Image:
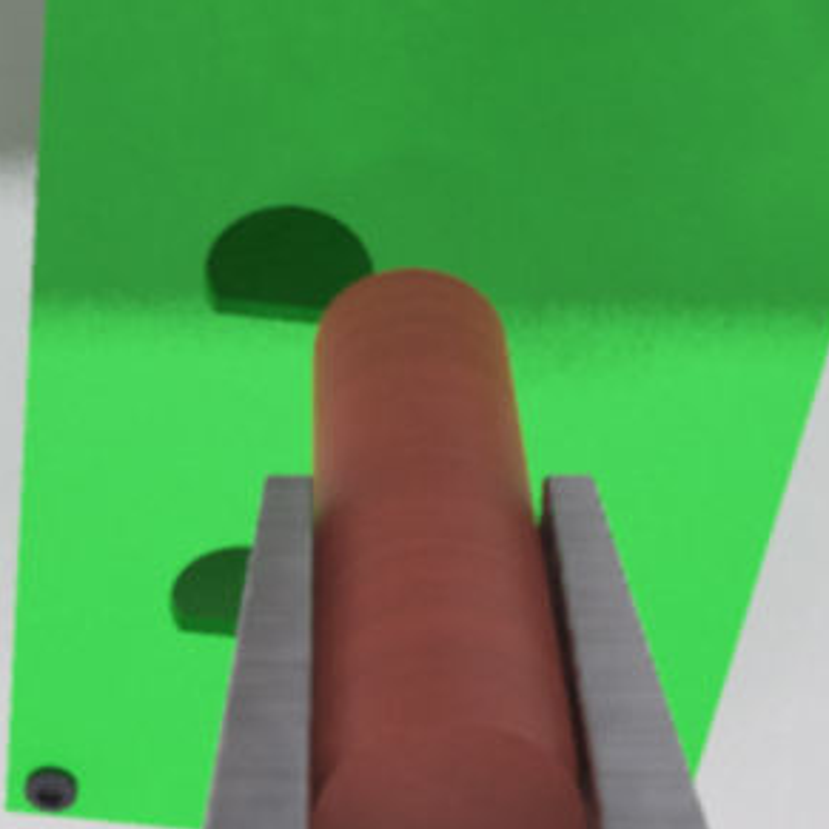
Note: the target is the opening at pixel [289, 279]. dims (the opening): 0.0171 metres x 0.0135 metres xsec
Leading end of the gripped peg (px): (410, 353)
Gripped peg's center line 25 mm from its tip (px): (423, 521)
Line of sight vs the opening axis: 32 degrees
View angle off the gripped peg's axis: 30 degrees
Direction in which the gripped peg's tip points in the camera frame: [0.00, -0.49, 0.87]
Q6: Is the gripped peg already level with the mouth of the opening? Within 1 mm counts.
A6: No
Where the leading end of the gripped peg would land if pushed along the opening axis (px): (406, 193)
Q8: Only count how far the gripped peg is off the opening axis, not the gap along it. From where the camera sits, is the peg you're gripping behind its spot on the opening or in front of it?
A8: In front
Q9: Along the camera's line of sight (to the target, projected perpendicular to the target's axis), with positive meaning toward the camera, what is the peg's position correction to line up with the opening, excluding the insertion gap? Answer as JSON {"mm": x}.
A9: {"mm": -10.1}
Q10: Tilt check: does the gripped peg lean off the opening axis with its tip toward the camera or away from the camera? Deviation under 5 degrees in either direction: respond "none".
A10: none
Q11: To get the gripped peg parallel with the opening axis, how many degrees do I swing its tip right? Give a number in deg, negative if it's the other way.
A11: 1
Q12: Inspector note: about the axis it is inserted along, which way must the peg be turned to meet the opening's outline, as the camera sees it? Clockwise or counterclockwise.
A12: clockwise
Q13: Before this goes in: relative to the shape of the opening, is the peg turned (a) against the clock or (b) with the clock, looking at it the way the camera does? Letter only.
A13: a
